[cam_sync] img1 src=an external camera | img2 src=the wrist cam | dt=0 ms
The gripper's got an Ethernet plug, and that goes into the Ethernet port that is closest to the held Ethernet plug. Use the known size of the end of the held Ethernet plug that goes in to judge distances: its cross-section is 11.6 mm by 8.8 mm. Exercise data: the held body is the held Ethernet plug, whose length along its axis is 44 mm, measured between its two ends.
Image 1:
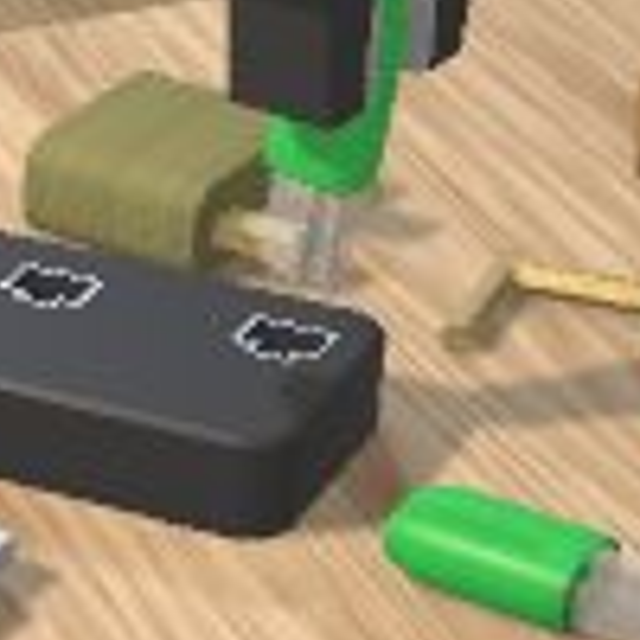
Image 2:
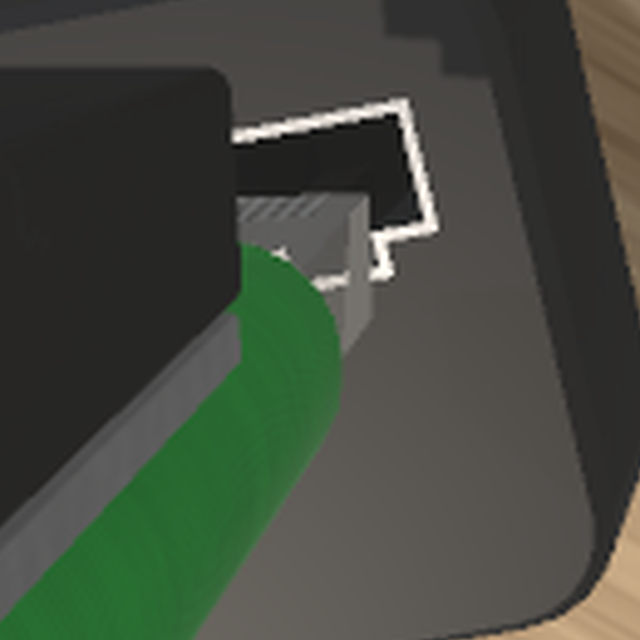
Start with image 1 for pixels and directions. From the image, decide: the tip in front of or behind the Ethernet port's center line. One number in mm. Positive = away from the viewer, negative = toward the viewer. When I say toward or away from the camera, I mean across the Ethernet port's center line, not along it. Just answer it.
0
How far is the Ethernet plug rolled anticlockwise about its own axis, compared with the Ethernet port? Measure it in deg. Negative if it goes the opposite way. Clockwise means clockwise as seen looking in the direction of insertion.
-11
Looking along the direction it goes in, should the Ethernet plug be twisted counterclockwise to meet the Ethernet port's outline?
Yes.
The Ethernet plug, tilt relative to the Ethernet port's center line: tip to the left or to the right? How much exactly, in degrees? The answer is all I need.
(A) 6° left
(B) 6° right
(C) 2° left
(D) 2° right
A
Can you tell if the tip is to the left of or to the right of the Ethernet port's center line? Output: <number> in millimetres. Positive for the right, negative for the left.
2
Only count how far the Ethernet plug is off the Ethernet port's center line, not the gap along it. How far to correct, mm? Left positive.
2 mm
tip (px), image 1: [302, 265]
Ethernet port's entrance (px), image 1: [285, 337]
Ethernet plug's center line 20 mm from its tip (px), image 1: [327, 138]
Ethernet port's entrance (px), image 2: [314, 185]
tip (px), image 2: [259, 257]
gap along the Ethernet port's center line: 12 mm
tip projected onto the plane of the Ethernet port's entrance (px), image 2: [340, 178]
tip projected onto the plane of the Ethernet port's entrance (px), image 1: [295, 339]
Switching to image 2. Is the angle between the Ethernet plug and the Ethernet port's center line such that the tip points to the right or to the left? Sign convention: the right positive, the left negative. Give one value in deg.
-5
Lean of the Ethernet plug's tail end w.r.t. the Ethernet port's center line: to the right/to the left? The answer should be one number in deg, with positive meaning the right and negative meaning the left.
5
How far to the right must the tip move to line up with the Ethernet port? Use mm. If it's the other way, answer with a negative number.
-2
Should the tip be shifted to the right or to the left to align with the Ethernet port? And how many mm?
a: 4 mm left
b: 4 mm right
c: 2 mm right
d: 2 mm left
d
